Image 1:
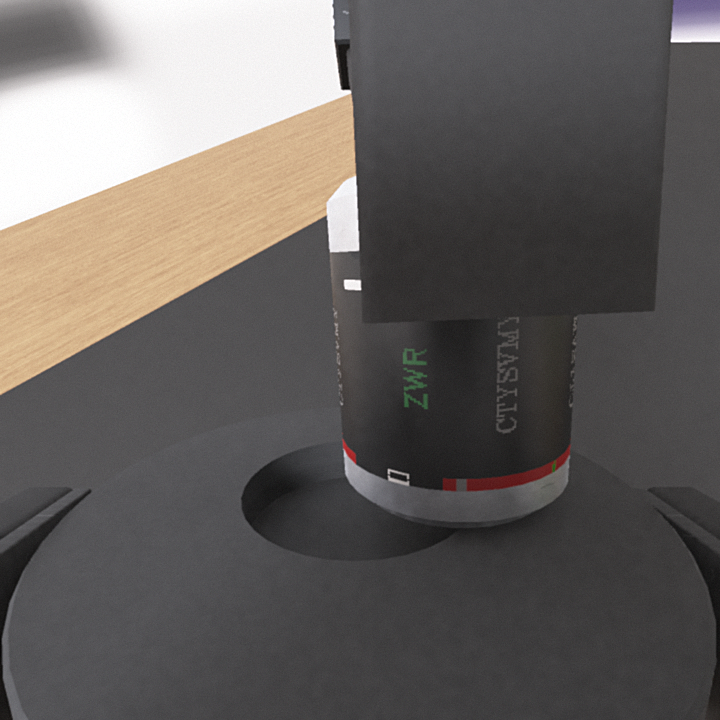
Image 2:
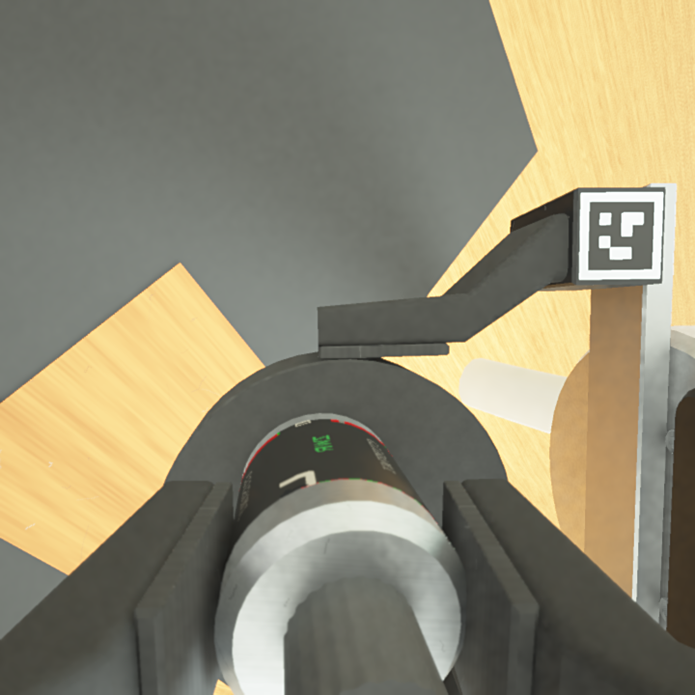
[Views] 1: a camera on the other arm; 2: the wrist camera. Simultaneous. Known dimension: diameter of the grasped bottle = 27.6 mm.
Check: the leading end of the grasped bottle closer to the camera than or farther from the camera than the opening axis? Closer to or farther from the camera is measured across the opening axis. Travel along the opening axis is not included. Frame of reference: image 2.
closer

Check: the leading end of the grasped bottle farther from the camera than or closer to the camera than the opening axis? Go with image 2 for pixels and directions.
closer

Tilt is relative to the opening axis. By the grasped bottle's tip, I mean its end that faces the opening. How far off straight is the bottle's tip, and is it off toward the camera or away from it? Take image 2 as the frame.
2°, toward the camera

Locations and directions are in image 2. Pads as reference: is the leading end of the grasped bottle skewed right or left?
left
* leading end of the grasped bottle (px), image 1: [451, 474]
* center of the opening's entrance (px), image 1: [358, 485]
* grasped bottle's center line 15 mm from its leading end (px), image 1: [450, 362]
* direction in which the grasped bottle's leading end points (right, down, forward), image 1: [0.06, 0.97, 0.23]
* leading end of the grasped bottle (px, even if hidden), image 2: [319, 483]
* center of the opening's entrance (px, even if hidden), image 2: [326, 544]
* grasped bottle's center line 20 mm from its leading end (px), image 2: [332, 546]
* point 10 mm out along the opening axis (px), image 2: [332, 576]
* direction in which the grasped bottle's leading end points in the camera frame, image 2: [-0.15, -0.13, 0.98]
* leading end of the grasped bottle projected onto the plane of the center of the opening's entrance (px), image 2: [318, 481]
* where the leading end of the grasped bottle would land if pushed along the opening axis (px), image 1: [451, 480]

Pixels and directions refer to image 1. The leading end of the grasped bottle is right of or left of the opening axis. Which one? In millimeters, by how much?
12.0 mm right

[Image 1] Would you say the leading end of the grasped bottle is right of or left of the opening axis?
right
